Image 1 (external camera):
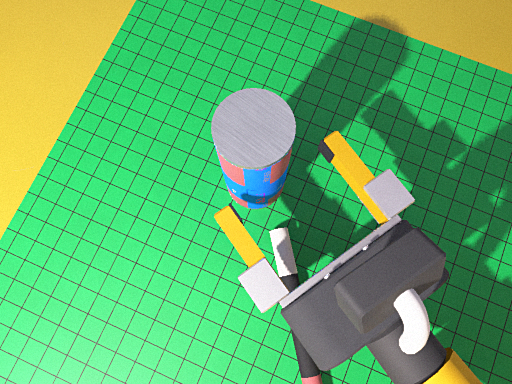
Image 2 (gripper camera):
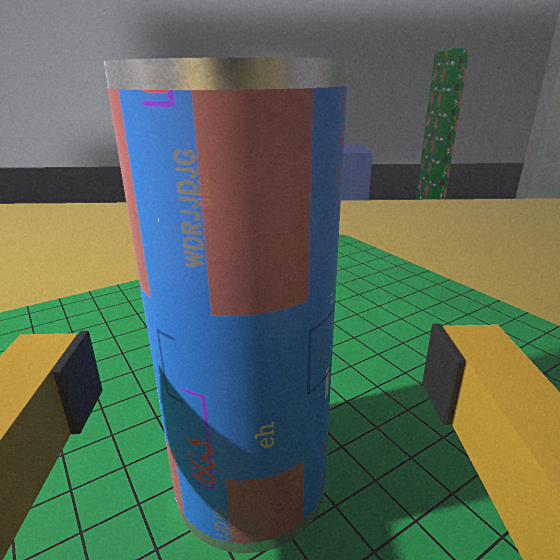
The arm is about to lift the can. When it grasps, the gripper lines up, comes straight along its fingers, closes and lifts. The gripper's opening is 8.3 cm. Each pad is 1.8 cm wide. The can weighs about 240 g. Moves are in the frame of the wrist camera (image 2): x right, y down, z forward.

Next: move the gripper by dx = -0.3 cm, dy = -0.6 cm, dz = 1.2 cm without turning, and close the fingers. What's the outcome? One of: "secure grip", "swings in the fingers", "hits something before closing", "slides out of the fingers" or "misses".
secure grip

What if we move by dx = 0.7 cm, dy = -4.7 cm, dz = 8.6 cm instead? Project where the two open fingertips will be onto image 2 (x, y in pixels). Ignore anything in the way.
(194, 221) and (377, 218)

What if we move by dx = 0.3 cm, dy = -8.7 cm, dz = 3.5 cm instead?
(151, 77) and (400, 75)

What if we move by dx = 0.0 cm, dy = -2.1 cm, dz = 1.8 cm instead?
(122, 278) and (405, 272)

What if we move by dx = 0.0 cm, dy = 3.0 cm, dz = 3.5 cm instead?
(141, 432) and (390, 426)
